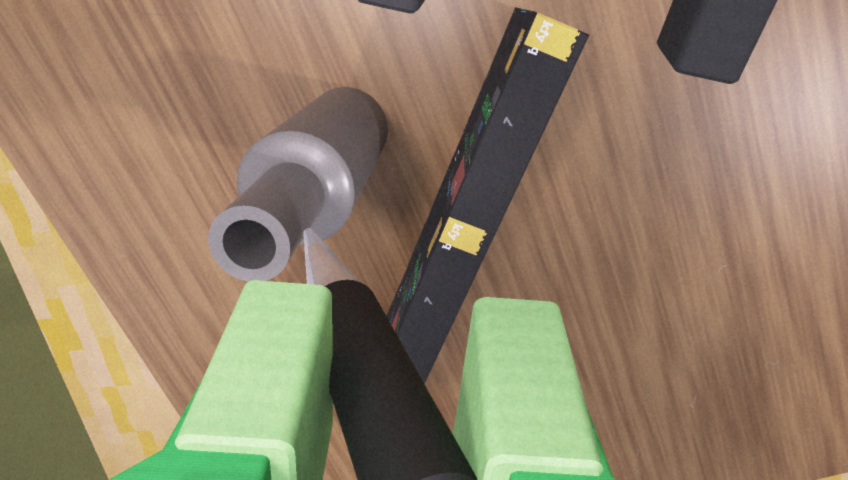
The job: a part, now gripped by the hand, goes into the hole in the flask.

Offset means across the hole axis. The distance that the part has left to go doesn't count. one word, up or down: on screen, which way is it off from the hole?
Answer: up

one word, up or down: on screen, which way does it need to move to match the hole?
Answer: down

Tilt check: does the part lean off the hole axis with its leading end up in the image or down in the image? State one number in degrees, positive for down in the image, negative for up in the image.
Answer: -1

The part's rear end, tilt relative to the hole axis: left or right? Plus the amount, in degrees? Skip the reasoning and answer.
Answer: right, 22 degrees

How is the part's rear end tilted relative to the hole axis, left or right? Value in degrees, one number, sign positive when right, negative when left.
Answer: +22

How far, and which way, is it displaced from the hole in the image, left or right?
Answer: 13.4 mm right

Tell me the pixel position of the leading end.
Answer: x=308, y=232

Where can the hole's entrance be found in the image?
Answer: x=249, y=244

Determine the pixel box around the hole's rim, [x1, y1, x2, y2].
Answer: [222, 219, 275, 269]

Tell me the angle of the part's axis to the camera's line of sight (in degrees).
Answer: 23 degrees

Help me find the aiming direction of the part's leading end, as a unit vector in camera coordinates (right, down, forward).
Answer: [-0.33, -0.37, 0.87]

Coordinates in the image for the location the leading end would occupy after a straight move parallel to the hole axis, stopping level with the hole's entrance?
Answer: x=310, y=229
